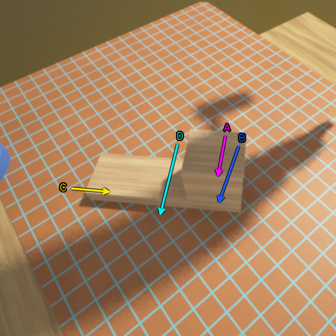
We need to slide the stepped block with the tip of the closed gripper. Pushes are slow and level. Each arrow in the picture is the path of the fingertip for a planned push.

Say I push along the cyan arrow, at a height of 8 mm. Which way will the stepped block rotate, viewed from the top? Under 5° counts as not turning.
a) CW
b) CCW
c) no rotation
b
